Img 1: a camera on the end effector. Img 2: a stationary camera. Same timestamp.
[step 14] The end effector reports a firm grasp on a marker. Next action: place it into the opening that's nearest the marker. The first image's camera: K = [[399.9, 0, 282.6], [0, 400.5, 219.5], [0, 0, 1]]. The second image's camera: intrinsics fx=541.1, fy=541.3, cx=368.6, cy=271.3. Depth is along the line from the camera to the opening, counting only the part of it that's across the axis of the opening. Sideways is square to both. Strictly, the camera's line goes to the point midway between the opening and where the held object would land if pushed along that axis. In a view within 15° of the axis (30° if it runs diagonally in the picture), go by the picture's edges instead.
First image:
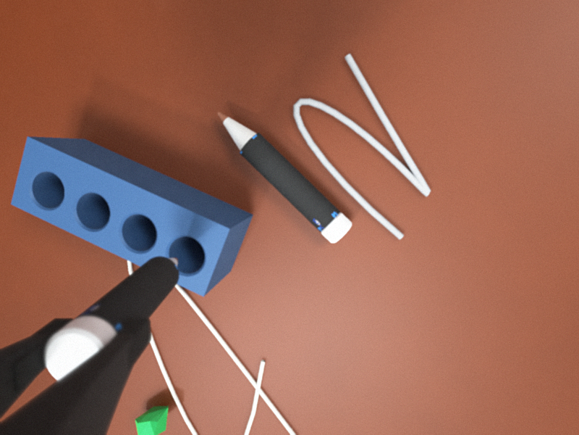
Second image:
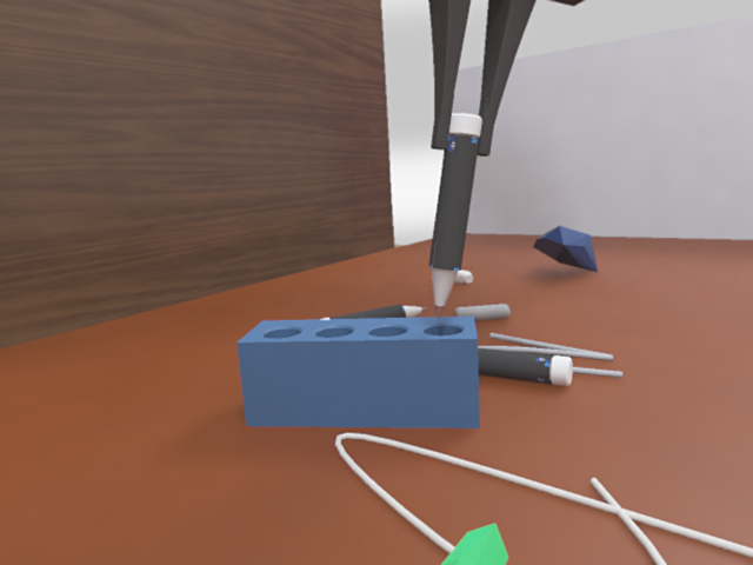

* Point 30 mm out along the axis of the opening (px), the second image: (440, 268)
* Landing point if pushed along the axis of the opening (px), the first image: (181, 256)
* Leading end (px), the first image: (175, 259)
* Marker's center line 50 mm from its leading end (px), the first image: (138, 295)

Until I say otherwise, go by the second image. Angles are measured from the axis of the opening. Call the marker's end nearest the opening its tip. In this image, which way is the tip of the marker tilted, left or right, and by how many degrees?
Left, 10 degrees

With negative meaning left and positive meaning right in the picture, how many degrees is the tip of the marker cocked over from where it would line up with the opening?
-10°
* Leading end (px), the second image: (438, 317)
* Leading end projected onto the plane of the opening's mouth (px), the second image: (438, 329)
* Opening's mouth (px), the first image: (185, 255)
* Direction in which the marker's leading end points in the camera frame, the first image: [0.00, -0.16, 0.99]
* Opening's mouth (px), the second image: (442, 329)

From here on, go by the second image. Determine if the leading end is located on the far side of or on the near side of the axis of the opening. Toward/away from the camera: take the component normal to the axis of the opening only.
Near side

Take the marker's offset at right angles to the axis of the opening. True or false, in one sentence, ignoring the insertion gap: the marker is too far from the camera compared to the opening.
False, it is not too far from the camera.
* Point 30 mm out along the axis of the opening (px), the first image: (155, 273)

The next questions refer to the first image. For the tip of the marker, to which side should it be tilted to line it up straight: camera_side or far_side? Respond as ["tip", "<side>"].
["tip", "camera_side"]

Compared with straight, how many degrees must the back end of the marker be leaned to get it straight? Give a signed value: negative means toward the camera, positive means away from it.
+9°

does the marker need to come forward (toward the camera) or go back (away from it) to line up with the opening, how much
forward, 2 mm

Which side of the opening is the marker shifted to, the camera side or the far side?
The far side, 2 mm.
